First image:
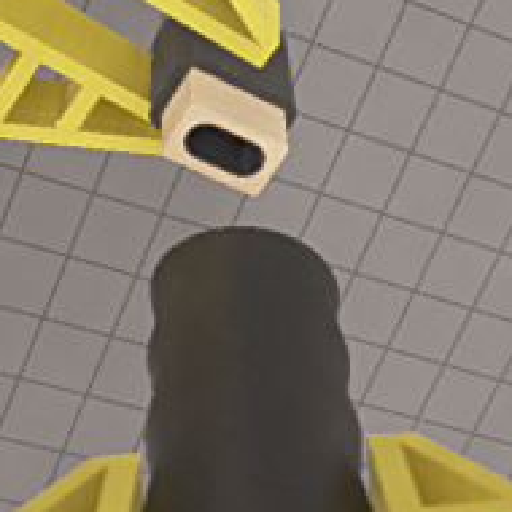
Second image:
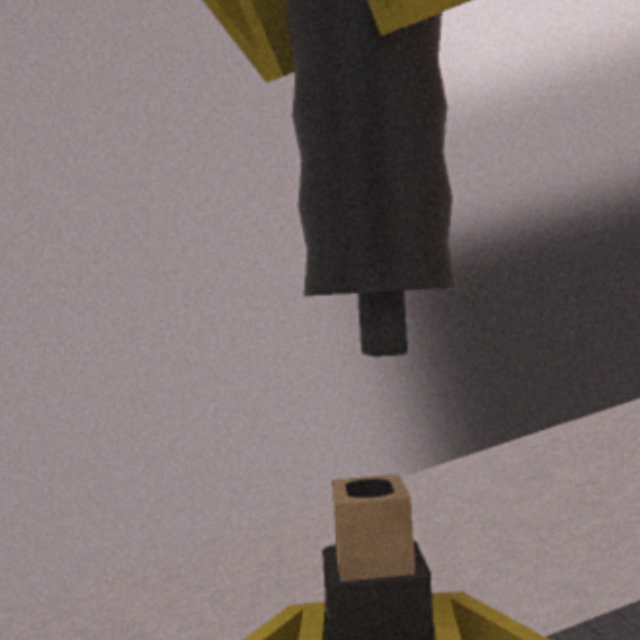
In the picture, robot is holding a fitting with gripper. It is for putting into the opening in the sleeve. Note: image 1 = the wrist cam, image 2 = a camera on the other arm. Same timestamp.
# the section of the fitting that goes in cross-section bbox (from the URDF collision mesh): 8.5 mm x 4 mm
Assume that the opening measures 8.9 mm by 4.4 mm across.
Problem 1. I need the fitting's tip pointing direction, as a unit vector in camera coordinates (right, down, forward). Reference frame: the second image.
[0.06, 1.00, 0.05]
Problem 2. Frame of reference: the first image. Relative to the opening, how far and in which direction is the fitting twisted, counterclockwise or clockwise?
It's twisted 7° counterclockwise.
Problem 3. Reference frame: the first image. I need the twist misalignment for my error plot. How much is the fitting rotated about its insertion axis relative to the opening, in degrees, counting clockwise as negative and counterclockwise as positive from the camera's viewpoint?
7°
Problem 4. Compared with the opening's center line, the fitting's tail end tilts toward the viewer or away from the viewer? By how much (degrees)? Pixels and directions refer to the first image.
0 deg
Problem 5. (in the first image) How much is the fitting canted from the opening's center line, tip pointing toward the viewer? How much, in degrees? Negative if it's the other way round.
0
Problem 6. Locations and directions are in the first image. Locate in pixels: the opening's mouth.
[225, 150]
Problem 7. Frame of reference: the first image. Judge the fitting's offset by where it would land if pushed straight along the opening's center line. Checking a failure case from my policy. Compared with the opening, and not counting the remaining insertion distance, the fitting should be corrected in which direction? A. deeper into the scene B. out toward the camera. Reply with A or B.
B
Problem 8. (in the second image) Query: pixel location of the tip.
[384, 353]
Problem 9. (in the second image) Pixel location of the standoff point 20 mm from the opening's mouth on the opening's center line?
[357, 290]
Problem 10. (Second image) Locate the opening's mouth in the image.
[369, 487]
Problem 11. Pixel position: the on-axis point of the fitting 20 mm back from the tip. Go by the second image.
[372, 160]
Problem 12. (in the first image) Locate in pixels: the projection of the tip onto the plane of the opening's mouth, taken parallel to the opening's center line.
[238, 179]
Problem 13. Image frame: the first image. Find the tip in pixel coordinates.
[242, 254]
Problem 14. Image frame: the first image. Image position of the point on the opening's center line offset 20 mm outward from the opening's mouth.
[230, 266]
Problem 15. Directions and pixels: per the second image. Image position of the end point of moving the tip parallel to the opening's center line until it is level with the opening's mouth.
[391, 479]
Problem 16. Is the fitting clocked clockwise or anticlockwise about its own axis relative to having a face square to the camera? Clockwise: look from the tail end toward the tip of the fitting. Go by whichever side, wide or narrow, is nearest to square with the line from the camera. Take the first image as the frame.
Clockwise
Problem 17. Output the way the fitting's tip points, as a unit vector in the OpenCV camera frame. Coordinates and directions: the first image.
[-0.09, -0.50, 0.86]
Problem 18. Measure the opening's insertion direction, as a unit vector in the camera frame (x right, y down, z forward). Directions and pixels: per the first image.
[-0.09, -0.50, 0.86]
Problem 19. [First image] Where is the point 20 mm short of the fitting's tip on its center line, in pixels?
[251, 398]
